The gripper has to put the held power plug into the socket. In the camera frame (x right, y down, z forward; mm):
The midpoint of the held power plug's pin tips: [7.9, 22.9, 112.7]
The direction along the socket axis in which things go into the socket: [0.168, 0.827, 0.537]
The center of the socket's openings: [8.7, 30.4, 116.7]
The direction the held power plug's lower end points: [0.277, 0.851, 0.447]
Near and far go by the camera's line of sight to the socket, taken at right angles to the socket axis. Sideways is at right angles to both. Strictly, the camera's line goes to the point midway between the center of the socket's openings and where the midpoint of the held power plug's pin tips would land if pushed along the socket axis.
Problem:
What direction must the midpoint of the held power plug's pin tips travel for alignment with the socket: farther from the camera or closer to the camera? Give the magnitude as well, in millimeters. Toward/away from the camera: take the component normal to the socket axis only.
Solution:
0.6 mm closer
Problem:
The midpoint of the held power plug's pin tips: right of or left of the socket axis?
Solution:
right
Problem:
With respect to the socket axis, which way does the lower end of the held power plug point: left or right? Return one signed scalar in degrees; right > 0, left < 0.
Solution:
+6
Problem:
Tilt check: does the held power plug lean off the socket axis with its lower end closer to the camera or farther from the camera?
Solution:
closer
